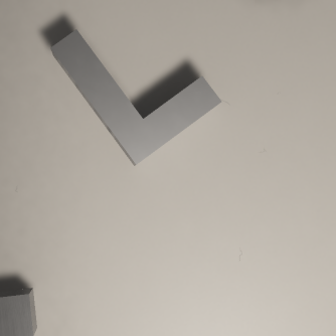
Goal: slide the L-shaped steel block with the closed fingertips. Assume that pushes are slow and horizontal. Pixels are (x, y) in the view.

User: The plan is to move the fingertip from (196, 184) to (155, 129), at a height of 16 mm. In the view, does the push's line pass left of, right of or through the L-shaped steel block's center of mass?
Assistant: Through it

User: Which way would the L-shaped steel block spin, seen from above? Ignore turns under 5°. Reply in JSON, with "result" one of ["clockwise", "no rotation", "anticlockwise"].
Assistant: {"result": "no rotation"}
